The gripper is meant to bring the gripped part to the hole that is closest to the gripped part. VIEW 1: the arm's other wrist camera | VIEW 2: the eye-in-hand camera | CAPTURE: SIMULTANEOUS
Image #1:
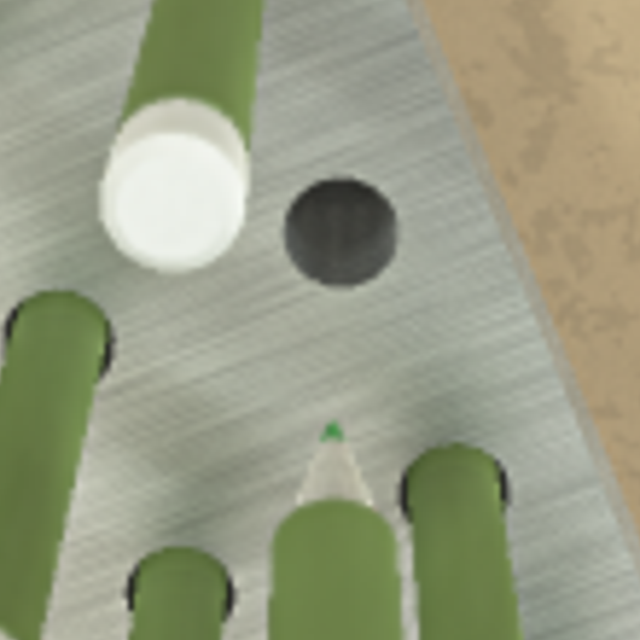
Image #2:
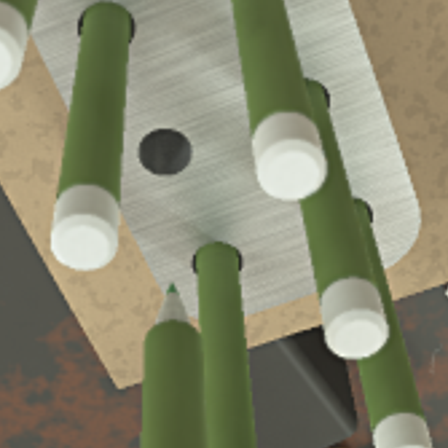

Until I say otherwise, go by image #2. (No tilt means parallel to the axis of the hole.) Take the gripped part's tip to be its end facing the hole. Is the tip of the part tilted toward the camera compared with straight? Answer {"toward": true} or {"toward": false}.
{"toward": false}
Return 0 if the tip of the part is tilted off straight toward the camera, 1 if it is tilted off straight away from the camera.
1
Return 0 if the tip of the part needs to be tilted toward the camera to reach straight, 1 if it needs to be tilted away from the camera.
0
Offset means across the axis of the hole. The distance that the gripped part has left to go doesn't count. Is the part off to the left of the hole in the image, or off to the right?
It's off to the right.
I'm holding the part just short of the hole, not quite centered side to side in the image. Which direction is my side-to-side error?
Rightward.
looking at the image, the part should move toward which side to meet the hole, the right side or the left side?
the left side
